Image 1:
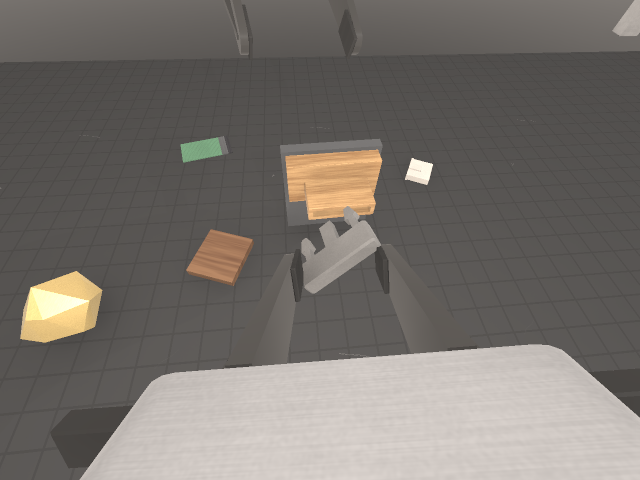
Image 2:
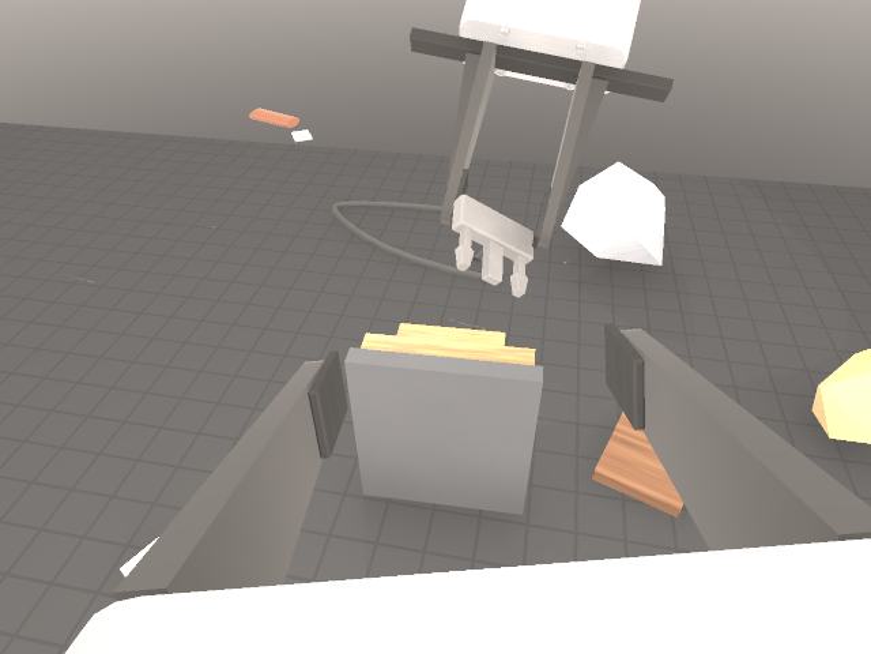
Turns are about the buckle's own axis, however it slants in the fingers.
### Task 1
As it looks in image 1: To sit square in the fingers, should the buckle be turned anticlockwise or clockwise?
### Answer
Clockwise

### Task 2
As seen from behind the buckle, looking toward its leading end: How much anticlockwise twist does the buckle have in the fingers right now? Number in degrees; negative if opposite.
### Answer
31.2

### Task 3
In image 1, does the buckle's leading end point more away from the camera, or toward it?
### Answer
Away
